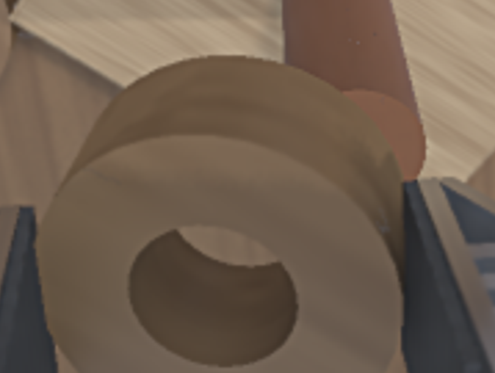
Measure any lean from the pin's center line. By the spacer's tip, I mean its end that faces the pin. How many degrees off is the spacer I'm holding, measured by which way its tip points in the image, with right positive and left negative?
8°

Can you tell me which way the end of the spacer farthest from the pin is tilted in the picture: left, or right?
Left

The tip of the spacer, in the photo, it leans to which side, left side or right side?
right

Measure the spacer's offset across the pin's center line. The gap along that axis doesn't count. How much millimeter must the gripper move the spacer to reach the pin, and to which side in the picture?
10 mm to the right

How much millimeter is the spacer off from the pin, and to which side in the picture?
10 mm to the left

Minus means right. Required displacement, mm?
-10 mm
